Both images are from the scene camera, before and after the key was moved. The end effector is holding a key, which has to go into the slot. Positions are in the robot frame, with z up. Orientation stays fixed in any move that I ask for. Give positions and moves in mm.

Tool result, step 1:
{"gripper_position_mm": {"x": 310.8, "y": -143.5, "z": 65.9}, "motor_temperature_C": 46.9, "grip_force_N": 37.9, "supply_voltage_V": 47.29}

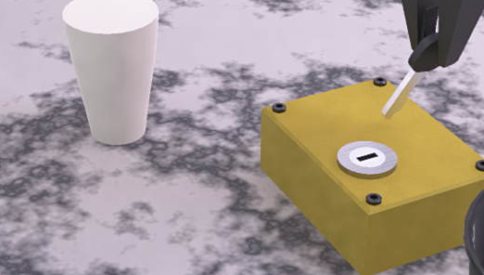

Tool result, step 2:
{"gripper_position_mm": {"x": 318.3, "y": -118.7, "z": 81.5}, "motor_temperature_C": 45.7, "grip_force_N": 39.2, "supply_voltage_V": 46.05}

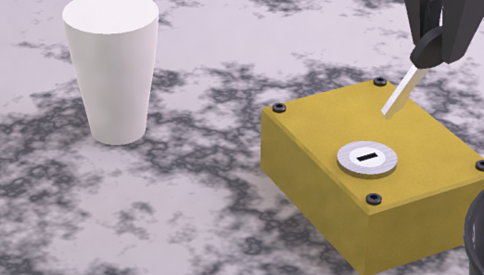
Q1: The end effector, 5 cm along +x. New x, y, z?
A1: {"x": 368.3, "y": -118.7, "z": 81.5}
